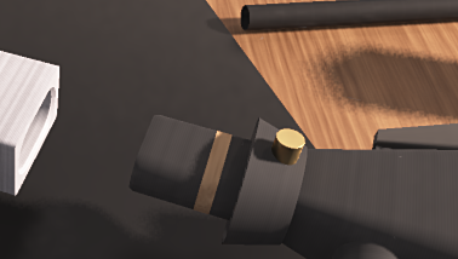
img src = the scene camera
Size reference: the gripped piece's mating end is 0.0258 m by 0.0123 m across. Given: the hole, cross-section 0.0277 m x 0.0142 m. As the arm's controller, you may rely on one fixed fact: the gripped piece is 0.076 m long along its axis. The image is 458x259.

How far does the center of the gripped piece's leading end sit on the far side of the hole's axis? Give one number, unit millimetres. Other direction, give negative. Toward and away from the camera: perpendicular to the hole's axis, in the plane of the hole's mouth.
-2
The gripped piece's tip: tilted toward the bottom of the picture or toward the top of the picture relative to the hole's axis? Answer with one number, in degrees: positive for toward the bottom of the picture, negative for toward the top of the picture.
-0.4
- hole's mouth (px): x=37, y=129
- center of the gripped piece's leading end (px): x=142, y=150
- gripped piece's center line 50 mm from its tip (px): x=333, y=206
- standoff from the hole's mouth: 30 mm
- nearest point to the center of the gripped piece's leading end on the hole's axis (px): x=140, y=159
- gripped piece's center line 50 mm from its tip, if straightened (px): x=334, y=205
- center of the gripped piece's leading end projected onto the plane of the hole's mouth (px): x=38, y=121
